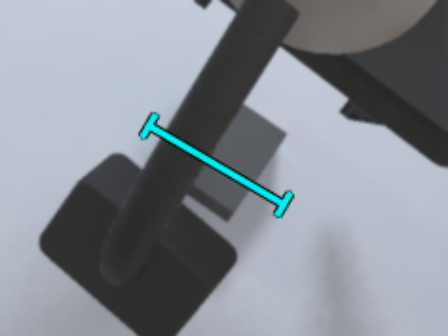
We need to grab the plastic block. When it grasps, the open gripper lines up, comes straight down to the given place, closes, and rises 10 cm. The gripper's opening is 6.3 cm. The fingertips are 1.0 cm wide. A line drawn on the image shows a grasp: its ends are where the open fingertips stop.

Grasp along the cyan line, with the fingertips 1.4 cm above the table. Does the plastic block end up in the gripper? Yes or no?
Yes
